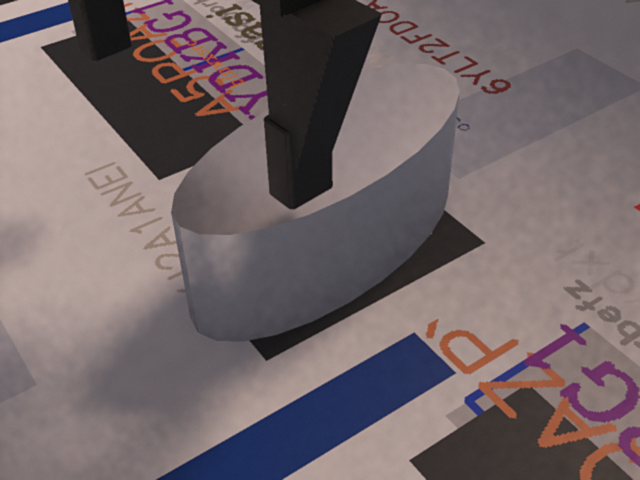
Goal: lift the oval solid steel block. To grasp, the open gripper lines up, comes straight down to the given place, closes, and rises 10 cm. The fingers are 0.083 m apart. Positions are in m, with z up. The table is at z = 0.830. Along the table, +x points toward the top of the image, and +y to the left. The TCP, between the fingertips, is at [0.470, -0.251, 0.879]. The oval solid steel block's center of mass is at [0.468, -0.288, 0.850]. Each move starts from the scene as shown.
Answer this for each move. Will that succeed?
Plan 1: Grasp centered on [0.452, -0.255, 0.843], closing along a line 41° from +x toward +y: No.
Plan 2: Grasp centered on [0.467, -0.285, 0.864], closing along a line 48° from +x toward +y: Yes.
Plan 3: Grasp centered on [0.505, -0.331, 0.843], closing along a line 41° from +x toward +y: No.
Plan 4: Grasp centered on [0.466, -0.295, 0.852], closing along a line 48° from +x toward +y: Yes.
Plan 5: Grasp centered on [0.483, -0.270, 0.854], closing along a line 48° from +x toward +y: No.
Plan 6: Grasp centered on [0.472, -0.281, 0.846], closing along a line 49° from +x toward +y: Yes.
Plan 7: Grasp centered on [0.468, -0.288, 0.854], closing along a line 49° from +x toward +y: Yes.
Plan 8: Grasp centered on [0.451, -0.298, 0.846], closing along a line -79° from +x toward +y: No.
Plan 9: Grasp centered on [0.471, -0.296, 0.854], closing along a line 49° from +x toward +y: Yes.
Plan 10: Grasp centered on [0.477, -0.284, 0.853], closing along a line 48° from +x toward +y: Yes.
